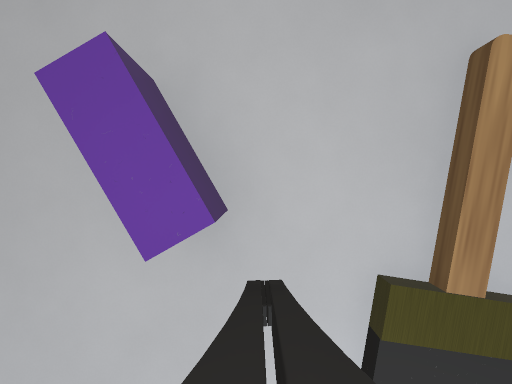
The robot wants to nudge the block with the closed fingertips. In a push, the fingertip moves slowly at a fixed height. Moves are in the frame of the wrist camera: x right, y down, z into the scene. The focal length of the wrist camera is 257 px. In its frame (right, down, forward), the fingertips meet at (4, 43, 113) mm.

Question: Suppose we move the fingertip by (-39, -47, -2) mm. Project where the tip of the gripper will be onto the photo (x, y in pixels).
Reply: (175, 180)

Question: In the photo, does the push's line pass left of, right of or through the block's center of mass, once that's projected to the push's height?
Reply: Through it

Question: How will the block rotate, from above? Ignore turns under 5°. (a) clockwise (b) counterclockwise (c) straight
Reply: c

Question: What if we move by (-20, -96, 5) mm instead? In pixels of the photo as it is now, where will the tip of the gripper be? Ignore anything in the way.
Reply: (221, 74)

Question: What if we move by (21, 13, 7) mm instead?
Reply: (309, 311)

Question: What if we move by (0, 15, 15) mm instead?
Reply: (263, 306)
